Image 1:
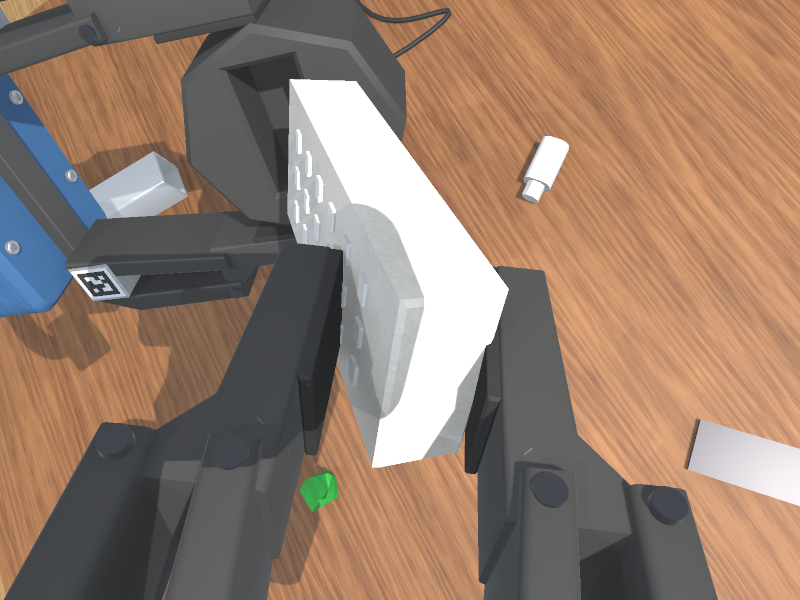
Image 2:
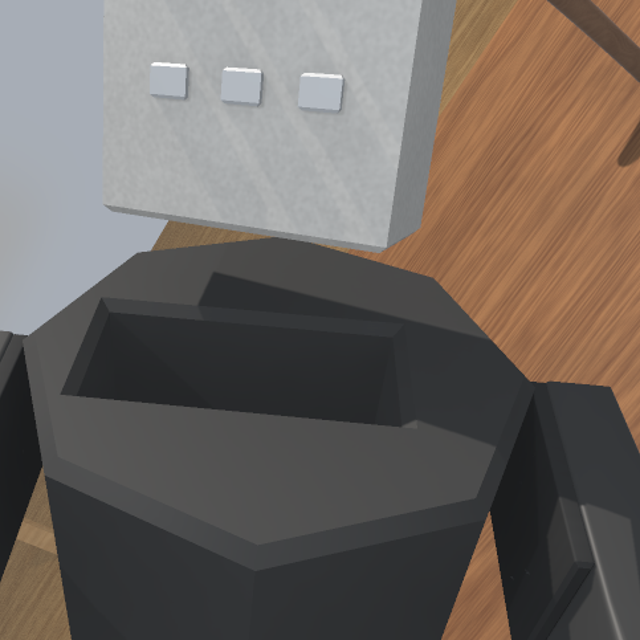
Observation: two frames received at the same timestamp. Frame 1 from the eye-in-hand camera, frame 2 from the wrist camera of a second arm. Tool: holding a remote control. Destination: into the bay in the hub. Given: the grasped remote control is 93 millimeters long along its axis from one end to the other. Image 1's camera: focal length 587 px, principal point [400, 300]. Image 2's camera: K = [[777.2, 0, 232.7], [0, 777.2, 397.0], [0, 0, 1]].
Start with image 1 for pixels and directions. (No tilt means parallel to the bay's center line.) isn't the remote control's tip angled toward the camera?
no

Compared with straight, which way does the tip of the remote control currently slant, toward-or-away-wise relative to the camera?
Away from the camera

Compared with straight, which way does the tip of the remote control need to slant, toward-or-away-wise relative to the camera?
Toward the camera

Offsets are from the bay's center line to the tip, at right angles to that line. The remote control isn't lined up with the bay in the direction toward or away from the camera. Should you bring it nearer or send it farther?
Farther

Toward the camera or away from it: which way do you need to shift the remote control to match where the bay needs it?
Away

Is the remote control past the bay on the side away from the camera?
No

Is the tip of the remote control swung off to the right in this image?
No.

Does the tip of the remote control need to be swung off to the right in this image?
Yes.

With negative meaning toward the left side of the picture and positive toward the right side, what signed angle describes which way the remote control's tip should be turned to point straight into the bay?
+15°

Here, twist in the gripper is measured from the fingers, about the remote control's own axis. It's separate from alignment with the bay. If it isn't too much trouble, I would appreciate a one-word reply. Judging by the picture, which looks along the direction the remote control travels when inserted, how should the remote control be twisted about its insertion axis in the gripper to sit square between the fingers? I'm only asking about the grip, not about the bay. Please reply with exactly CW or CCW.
CCW

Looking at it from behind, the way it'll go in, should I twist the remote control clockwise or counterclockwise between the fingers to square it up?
counterclockwise

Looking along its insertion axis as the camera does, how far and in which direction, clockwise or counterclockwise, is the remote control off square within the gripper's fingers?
It's 3° clockwise off square in the fingers.

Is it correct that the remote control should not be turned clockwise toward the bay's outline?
Yes

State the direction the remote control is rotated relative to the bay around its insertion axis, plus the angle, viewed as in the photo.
clockwise, 21°

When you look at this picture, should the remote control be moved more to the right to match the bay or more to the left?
left

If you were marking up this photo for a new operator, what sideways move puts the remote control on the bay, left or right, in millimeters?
Left, 10.8 mm

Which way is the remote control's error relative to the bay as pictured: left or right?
Right
